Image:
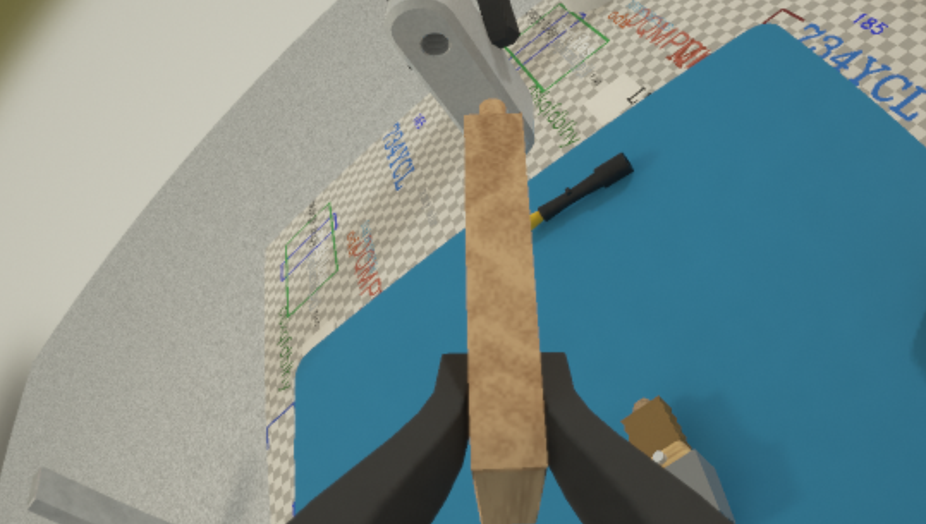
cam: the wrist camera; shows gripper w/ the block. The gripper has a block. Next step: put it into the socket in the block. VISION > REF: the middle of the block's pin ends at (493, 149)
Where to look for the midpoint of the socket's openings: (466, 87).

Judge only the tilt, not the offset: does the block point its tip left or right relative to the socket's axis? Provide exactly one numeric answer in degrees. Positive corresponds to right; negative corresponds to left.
-2
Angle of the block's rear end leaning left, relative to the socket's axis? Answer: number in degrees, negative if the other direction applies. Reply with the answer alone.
-2
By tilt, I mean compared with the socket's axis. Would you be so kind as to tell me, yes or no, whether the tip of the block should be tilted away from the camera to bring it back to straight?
Yes
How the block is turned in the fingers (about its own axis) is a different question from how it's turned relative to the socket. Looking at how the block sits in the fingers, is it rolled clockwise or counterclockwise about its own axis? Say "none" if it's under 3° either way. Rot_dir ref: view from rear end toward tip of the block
none
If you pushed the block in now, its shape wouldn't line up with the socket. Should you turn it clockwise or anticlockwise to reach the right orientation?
Turn it anticlockwise.
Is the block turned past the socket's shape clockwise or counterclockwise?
clockwise
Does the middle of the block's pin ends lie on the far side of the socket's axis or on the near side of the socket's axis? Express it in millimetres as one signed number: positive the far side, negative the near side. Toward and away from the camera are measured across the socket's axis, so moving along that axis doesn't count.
8.0
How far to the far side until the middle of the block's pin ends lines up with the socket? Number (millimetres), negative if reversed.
-8.0
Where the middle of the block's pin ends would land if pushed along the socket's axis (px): (493, 114)
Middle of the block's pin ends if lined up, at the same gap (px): (464, 122)
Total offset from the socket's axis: 10.1 mm
